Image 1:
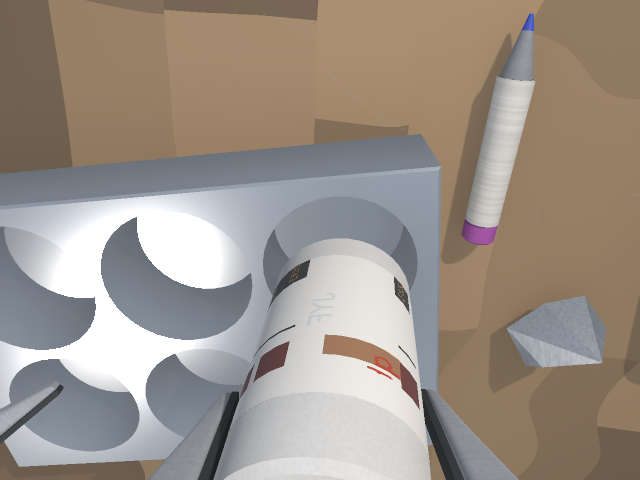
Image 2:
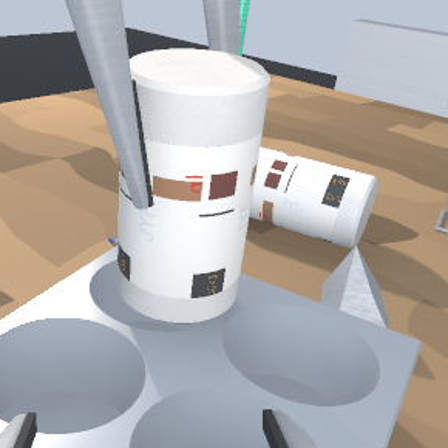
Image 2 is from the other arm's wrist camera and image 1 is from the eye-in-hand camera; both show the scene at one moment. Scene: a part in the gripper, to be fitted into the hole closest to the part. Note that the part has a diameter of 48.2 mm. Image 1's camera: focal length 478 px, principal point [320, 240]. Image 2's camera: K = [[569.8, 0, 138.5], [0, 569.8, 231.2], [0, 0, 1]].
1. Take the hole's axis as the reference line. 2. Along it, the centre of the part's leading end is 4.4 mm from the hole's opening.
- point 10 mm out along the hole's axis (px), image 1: [340, 282]
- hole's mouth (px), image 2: [157, 289]
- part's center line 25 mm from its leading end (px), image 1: [338, 338]
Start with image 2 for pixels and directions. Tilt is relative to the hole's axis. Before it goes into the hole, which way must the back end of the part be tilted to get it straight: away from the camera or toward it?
The back end must be tilted 4° away from the camera.
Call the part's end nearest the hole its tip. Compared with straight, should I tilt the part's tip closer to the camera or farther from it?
Closer to the camera.
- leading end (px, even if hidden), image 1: [342, 293]
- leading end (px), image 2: [176, 287]
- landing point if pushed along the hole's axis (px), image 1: [342, 287]
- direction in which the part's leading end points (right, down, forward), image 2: [-0.04, 0.85, 0.52]
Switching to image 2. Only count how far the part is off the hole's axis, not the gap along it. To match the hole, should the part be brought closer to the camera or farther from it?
Farther
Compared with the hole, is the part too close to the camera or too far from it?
Too close
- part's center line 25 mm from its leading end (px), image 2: [181, 235]
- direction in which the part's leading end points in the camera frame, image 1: [0.10, -0.47, 0.88]
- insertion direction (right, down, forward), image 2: [-0.08, 0.88, 0.46]
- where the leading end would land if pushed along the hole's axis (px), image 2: [175, 296]
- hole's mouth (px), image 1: [339, 267]
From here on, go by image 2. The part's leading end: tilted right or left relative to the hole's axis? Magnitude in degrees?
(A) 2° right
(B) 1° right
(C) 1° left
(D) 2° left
A
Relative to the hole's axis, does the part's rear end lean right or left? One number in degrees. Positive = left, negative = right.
2
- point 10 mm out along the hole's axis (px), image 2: [159, 268]
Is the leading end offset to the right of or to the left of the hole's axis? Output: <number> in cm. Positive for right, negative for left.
0.77
